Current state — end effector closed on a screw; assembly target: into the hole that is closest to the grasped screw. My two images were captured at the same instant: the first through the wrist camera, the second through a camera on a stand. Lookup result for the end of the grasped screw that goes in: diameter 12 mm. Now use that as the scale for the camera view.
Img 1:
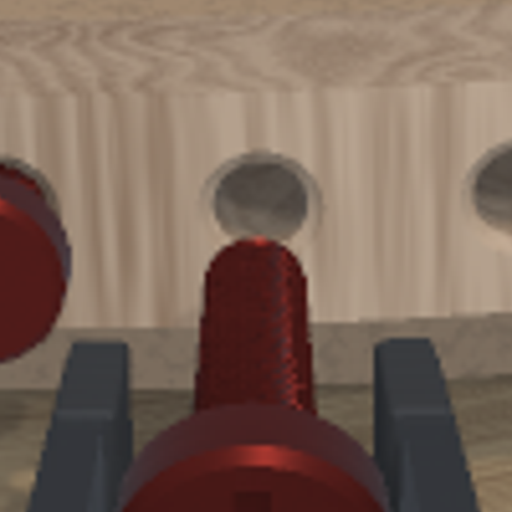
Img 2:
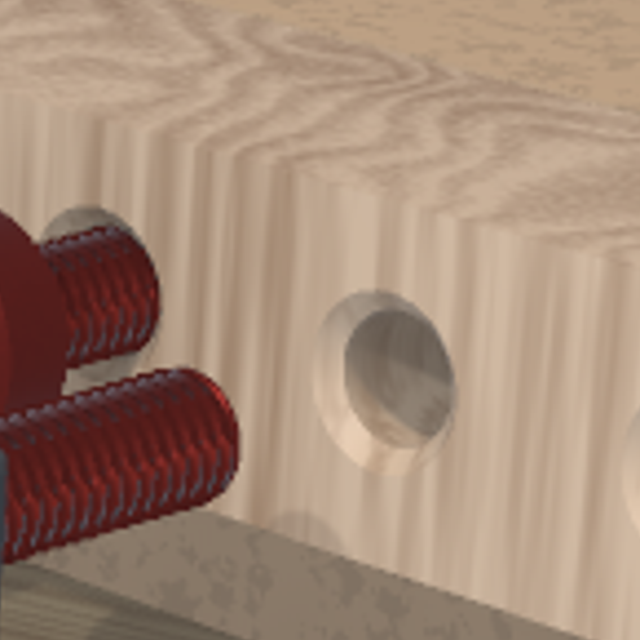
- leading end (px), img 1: (254,281)
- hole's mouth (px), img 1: (260,210)
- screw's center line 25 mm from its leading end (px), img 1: (254,377)
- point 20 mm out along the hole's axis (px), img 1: (262,268)
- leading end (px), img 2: (192,434)
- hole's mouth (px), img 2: (382,383)
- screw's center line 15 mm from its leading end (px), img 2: (69,469)
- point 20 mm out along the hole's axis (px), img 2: (232,427)
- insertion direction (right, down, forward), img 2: [0.68, -0.24, 0.69]
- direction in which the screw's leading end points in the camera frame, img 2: [0.69, -0.24, 0.69]
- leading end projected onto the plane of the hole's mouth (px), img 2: (375,380)
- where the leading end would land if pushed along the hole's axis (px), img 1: (253,210)

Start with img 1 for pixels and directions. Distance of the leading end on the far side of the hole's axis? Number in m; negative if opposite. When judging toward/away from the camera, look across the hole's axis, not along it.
0.0000
